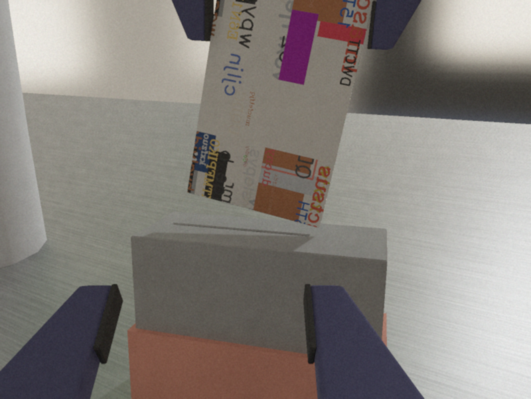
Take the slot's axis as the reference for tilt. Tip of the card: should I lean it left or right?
Right.
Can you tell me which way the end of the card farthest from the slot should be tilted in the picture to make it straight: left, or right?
Left
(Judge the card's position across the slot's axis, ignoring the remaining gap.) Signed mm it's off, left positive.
-5.2 mm
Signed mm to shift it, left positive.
5.2 mm
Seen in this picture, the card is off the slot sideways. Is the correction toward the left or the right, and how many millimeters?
Toward the left, 5.2 mm
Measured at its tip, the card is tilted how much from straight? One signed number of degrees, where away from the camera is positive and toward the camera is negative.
+3°
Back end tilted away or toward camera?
toward
